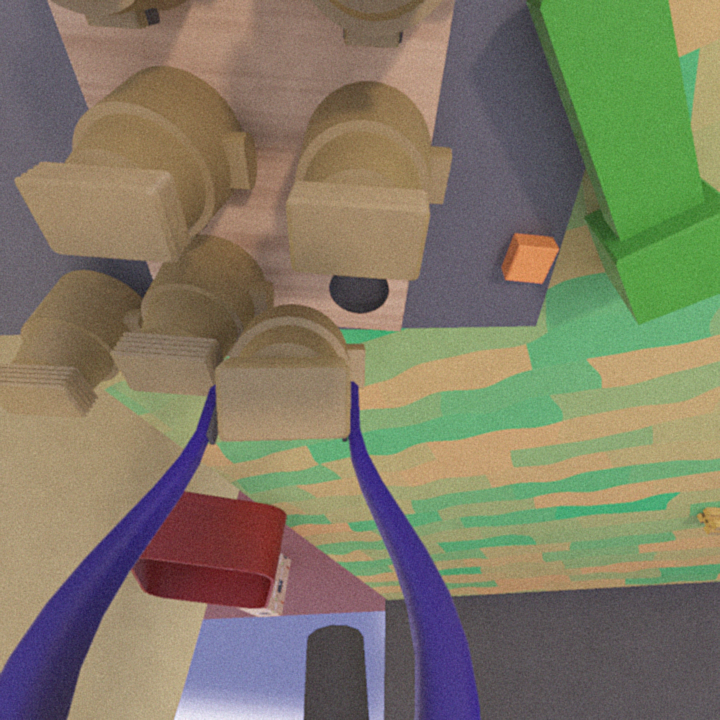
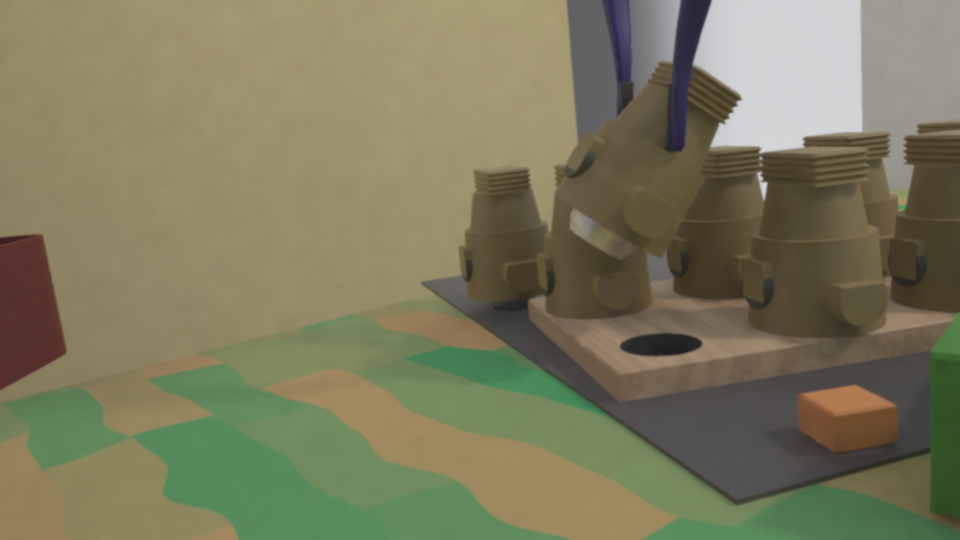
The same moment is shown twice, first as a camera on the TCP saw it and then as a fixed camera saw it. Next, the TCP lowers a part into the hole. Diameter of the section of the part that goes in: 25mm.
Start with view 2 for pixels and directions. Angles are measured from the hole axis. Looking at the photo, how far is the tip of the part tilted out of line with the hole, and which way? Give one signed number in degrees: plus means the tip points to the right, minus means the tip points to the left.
-36°

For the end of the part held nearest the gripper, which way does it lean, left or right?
right

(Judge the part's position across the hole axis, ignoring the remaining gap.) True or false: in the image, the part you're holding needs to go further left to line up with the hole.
False

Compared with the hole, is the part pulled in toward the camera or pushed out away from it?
Pushed out
